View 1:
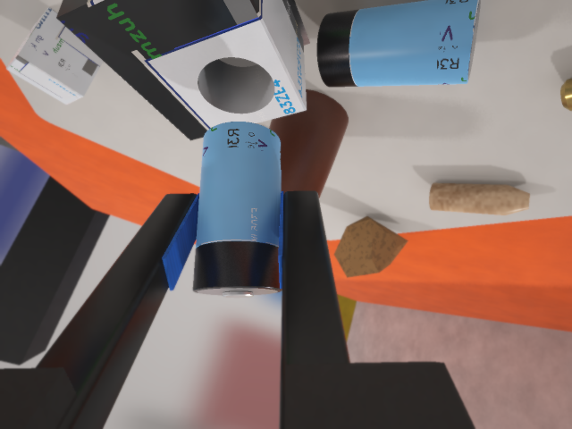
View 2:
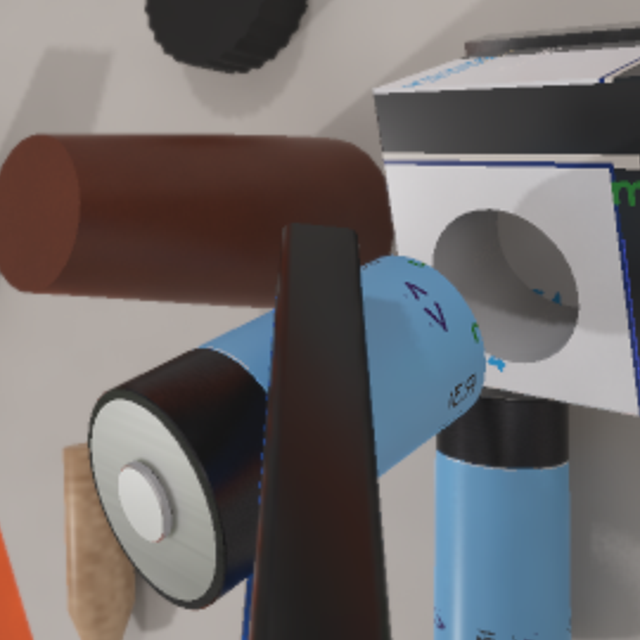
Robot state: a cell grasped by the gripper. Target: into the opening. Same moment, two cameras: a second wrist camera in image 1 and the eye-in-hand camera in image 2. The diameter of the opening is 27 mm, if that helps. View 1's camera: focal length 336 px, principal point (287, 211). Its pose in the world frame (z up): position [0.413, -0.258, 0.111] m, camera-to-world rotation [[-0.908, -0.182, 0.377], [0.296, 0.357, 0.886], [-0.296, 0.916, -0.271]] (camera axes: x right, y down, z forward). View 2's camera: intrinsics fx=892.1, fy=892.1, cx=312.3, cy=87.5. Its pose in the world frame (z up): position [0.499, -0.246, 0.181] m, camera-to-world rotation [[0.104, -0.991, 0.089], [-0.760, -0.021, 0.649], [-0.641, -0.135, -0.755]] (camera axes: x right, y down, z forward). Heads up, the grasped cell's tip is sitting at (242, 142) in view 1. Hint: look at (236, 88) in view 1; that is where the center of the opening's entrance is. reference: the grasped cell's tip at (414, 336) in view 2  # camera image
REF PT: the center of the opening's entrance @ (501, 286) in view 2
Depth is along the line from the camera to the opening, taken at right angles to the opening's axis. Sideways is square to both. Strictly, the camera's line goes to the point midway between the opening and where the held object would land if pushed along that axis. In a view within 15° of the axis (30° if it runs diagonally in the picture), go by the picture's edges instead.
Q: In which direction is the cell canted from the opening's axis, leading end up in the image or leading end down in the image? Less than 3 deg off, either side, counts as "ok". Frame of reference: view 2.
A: down
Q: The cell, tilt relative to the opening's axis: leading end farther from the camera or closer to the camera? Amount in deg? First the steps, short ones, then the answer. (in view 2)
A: Leading end at (414, 336)
50 mm back along its center line: (149, 498)
If it were straight, that would be at (173, 520)
The difference has a component of 11.3 px farther from the camera
At about 4.77 px/mm, that's 11.3 / 4.77 = 2.4 mm
Its back end leans asin(2.4 / 50) = 3° that way, so its leading end points closer to the camera
Final answer: closer, 3 deg
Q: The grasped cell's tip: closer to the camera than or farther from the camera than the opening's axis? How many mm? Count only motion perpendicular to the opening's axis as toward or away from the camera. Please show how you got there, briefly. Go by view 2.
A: View 2: leading end at (414, 336), opening at (501, 286)
View 1: leading end at (242, 142), opening at (236, 88)
Let g be the gap along the axis, d the offset away from view 2's camera, and s the offset downward in view 2
s ≈ -2.1 mm
In view 2 it looks 15.2 mm out along the axis: 0.59 g + 0.81 d + 0.01 s = 15.2
In view 1 it looks 2.9 mm across the axis (right is positive): 0.93 d + 0.37 s = 2.9
Solving: g = 20.4 mm, d = 4.0 mm
Final answer: farther, 4.0 mm
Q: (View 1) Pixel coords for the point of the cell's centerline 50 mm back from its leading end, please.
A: (238, 292)
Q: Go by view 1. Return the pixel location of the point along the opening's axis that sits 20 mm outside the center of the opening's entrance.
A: (234, 135)
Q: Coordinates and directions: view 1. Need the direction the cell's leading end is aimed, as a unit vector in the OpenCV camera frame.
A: [-0.02, -0.95, 0.32]
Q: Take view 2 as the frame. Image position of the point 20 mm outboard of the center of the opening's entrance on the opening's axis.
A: (439, 335)
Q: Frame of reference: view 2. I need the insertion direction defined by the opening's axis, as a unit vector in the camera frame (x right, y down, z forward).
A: [0.62, -0.20, 0.76]
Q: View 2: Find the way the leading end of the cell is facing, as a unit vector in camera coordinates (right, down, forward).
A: [0.69, -0.18, 0.70]
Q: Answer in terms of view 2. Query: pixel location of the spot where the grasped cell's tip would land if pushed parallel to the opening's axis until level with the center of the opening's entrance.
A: (478, 287)
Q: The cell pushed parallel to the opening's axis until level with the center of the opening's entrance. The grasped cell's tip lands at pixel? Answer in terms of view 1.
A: (244, 96)
